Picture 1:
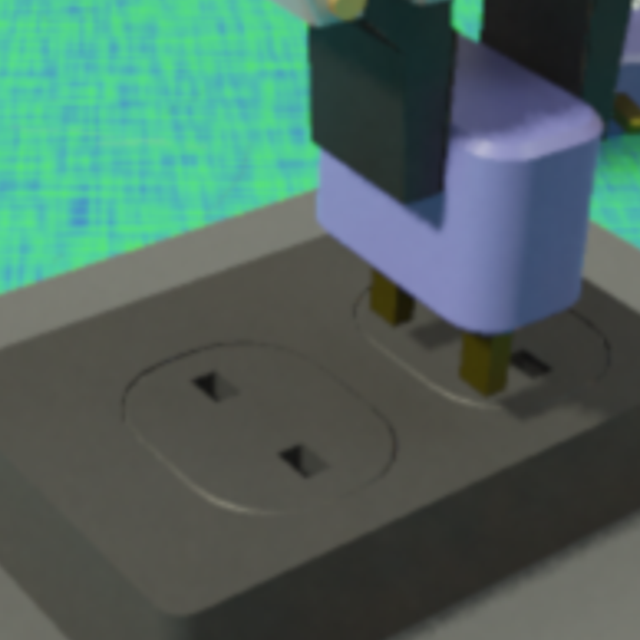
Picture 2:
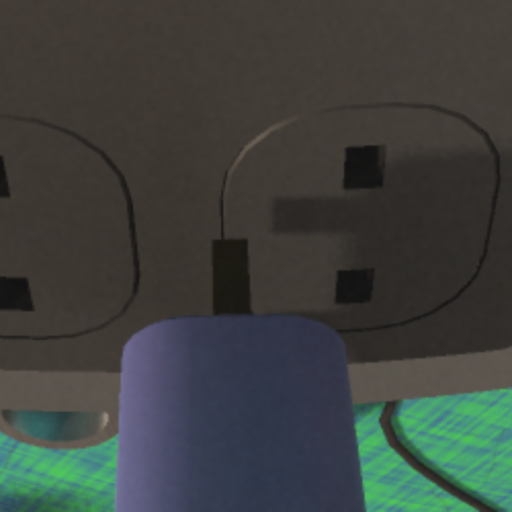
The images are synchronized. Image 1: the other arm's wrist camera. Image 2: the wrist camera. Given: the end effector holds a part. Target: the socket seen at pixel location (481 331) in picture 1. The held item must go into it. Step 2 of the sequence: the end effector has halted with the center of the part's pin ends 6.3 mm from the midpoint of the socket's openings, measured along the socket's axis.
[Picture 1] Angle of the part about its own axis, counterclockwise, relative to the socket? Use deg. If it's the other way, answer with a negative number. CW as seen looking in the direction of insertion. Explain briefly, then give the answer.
Across its tip, its midline runs from [425, 354] to [445, 347]
Matched to the socket, that would run from [425, 355] to [445, 346]
So it's rolled about 2° clockwise
Final answer: -2
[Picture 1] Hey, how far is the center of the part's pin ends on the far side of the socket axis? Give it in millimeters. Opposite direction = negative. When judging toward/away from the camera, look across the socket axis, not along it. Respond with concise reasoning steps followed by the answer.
Picture 1: tip at [435, 350], socket at [481, 331]
Picture 2: tip at [227, 312], socket at [359, 230]
Let g be the gap along the axis, d the offset away from picture 1's camera, and s the offset to the right in picture 1
s ≈ -6.8 mm
In picture 1 it looks -3.7 mm out along the axis: 0.84 g + 0.55 d + 0.01 s = -3.7
In picture 2 it looks 7.6 mm out along the axis: 0.74 g - 0.39 d + 0.54 s = 7.6
Solving: g = 6.5 mm, d = -16.5 mm
Final answer: -16.5
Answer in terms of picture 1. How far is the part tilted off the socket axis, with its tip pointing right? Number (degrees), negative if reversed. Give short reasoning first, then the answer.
Tip at [435, 350]
30 mm back along its center line: [451, 177]
If it were straight, that would be at [452, 177]
The difference has a component of 0.4 px left
At about 6.97 px/mm, that's 0.4 / 6.97 = 0.1 mm
Its rear end leans asin(0.1 / 30) = 0° that way
Final answer: 0
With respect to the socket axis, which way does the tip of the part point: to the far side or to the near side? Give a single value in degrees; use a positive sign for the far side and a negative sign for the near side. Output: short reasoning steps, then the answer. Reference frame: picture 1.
If it were straight, the part would be seen about 56° from end-on
It's seen about 56° from end-on
Its rear end leans 56 - 56 = 0°
Final answer: 0
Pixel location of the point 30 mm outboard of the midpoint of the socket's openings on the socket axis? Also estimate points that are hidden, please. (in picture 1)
[499, 166]
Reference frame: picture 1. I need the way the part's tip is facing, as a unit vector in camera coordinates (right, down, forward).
[-0.06, 0.87, 0.49]
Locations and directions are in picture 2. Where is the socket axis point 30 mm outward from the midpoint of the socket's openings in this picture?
[391, 433]
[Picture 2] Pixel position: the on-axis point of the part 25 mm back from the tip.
[233, 485]
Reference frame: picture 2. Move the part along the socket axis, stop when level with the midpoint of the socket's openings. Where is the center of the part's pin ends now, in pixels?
[226, 273]
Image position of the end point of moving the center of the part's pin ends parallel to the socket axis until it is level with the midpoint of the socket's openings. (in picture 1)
[432, 385]
